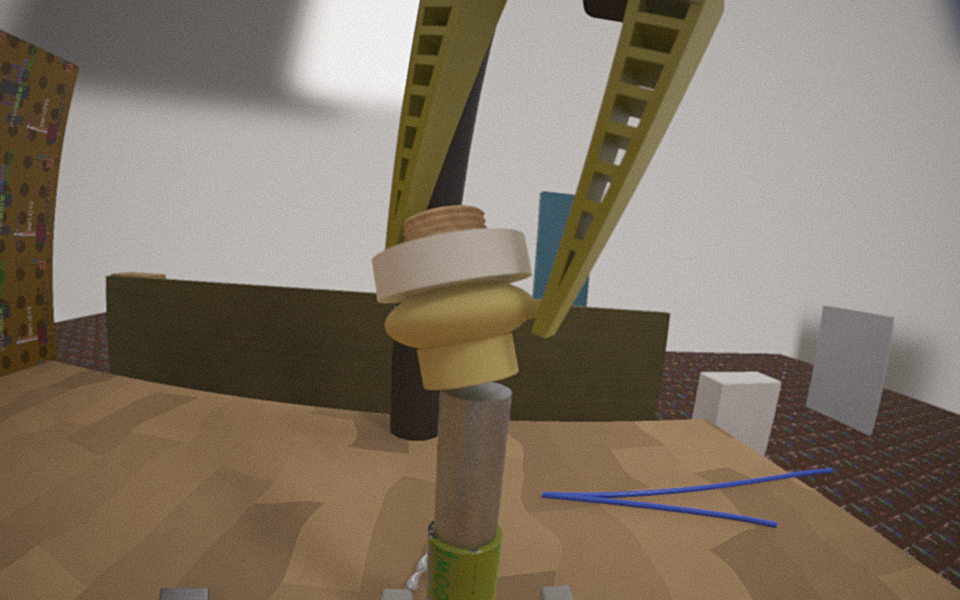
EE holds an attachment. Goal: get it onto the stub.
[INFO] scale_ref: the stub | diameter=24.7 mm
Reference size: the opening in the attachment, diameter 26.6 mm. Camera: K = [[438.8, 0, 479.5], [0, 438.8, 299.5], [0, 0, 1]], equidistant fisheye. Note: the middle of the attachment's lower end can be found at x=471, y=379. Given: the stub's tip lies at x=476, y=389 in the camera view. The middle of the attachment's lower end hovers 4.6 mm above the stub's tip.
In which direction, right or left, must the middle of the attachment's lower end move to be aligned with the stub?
right
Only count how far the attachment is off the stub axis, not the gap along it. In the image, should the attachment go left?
No
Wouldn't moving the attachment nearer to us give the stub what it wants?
No
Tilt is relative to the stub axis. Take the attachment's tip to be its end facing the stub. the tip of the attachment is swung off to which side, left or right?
right
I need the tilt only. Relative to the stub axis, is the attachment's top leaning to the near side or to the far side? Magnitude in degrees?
9° to the far side
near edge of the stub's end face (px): x=475, y=401
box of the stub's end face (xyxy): [440, 379, 511, 401]
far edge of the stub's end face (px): x=476, y=379
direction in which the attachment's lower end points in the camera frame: [0.17, 0.98, -0.05]
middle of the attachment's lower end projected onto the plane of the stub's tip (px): x=470, y=392
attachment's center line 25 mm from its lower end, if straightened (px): x=476, y=305
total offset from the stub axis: 4 mm
